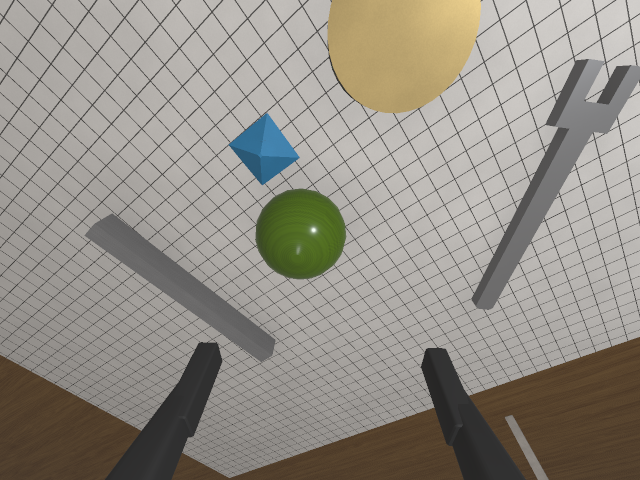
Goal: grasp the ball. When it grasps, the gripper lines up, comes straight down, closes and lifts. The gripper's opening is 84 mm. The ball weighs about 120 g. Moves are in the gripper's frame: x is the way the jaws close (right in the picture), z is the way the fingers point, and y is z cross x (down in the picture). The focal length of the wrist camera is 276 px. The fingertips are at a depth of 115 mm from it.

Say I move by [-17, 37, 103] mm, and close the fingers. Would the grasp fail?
Yes.

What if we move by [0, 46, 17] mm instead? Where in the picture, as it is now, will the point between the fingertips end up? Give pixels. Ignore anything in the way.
[320, 385]

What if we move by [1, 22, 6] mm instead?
[323, 374]

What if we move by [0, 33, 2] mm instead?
[320, 398]

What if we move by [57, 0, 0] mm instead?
[459, 358]

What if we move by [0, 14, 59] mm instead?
[323, 289]

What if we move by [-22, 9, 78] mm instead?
[290, 265]

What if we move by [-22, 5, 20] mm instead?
[276, 325]

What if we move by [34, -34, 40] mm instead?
[395, 237]
